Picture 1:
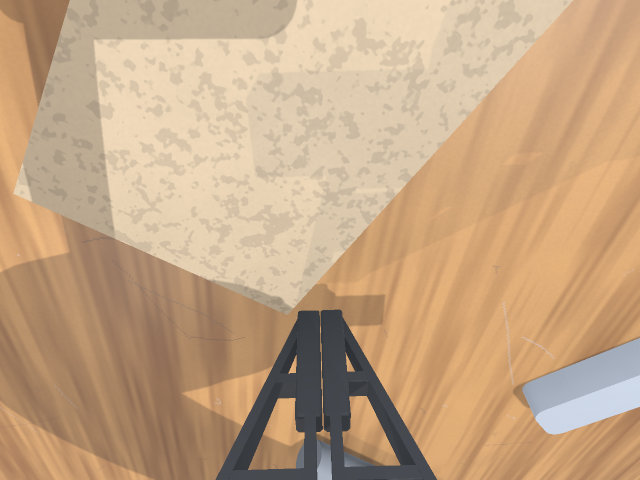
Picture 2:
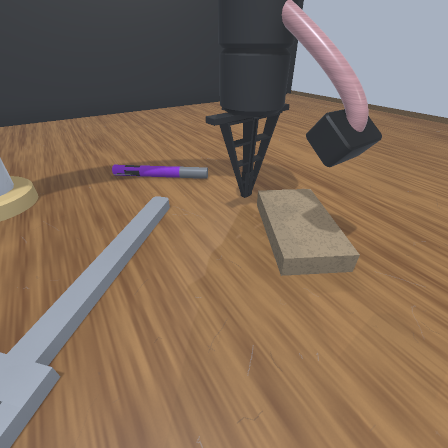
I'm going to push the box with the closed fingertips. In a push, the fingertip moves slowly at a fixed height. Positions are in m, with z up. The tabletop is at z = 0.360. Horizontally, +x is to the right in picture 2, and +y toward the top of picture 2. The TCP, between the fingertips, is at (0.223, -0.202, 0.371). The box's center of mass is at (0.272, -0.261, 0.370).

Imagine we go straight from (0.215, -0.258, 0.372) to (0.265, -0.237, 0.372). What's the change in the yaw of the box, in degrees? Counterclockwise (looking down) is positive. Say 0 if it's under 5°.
-28
